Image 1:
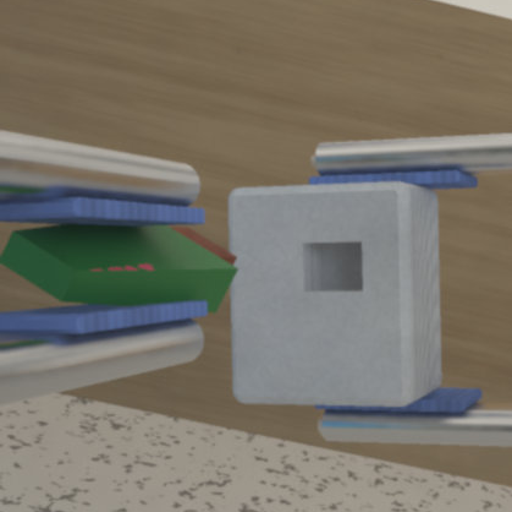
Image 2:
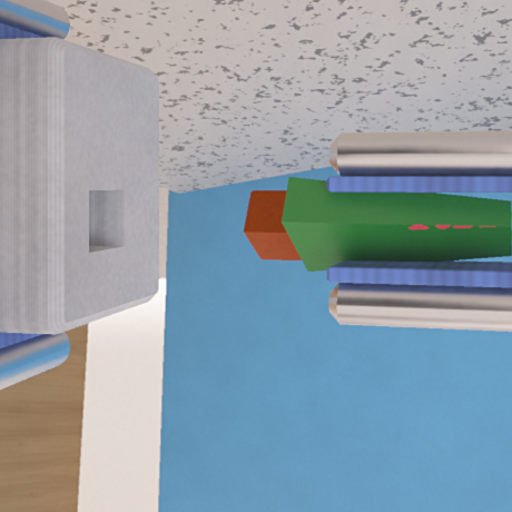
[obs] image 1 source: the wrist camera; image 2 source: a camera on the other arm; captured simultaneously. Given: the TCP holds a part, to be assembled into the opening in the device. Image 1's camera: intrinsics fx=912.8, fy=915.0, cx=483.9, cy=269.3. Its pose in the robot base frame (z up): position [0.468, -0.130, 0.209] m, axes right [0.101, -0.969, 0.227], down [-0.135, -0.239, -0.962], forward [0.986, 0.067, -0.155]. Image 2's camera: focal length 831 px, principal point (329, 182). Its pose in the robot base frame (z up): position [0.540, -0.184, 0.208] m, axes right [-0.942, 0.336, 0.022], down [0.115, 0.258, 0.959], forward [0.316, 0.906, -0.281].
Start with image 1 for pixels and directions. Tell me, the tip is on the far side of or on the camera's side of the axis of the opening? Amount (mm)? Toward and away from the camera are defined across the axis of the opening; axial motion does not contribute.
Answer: 12.0 mm to the far side

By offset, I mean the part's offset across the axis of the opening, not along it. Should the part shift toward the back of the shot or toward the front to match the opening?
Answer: Toward the front

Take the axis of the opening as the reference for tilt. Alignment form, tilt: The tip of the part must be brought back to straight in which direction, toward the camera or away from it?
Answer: The tip must be brought back 2° toward the camera.

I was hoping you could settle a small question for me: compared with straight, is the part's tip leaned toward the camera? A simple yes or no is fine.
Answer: No

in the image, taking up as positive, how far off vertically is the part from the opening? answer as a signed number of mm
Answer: +1.4 mm

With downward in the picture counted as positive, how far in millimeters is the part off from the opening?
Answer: -1.4 mm

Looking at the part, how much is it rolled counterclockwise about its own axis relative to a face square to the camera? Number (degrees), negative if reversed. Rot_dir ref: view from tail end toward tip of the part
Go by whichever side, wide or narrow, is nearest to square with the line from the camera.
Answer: -31

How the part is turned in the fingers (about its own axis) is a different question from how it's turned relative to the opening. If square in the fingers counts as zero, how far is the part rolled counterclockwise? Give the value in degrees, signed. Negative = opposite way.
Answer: -30

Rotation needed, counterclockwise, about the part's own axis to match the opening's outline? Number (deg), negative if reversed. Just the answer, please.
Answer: +30

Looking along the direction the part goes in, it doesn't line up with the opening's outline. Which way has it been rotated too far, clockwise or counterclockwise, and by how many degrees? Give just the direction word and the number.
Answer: clockwise 30
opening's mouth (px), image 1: (332, 266)
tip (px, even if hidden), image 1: (203, 261)
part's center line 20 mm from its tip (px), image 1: (116, 264)
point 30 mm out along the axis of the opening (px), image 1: (229, 272)
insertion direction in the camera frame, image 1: [0.23, -0.02, 0.97]
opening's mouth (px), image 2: (107, 219)
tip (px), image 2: (255, 225)
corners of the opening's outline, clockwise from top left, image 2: (89, 190), (123, 189), (123, 246), (89, 252)
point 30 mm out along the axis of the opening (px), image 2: (349, 222)
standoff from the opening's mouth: 15.3 mm
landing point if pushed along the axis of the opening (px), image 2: (147, 224)
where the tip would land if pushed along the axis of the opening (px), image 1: (258, 260)

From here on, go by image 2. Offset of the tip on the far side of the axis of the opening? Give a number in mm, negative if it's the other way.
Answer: +12.0

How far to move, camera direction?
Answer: 12.0 mm toward the camera.
